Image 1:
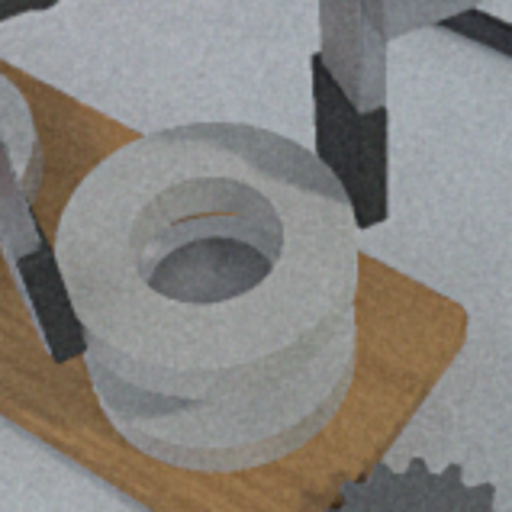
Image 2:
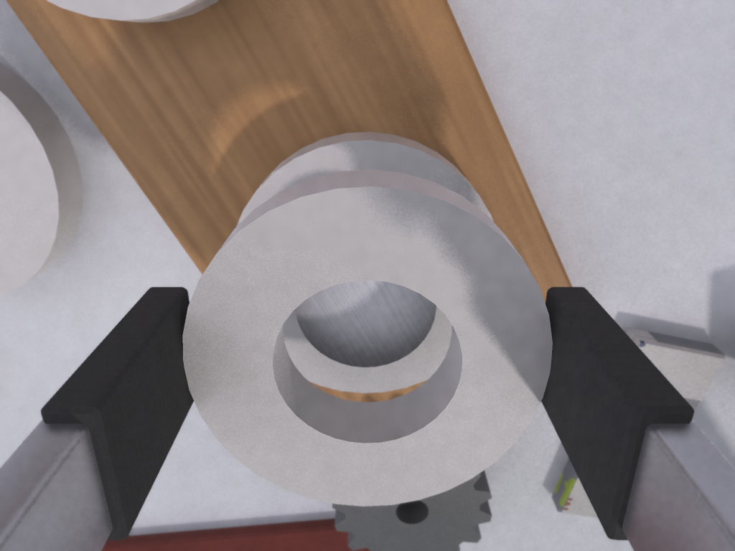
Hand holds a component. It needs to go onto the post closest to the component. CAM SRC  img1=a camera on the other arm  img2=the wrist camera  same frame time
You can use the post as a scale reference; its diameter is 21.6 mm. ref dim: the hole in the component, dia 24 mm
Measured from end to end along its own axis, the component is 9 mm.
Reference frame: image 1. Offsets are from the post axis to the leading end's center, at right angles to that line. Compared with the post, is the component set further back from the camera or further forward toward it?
Further forward

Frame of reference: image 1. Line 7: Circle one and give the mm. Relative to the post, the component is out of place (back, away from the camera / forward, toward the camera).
Forward, toward the camera, 0.8 mm
